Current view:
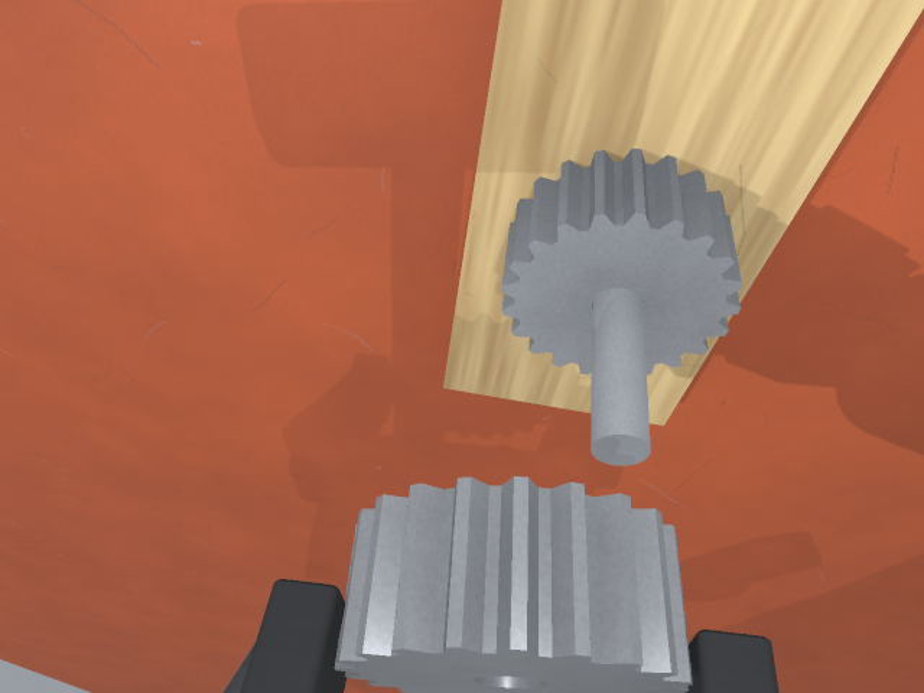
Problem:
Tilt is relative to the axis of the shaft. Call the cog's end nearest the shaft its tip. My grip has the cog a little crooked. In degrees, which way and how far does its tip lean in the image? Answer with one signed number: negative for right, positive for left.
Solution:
3.1°
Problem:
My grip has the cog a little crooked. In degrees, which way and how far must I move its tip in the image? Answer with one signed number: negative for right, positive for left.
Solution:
-3.1°
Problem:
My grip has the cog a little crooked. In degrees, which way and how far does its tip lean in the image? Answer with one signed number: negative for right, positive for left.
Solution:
3.1°
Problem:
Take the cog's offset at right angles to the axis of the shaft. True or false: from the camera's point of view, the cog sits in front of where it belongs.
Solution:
True
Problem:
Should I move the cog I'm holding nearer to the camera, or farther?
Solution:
I should move it farther.
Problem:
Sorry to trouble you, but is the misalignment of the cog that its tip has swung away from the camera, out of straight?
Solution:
No
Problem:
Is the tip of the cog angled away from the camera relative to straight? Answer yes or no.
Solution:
no
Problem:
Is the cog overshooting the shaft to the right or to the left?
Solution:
left
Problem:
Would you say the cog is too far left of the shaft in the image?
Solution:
Yes
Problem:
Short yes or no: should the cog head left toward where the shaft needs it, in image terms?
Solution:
No
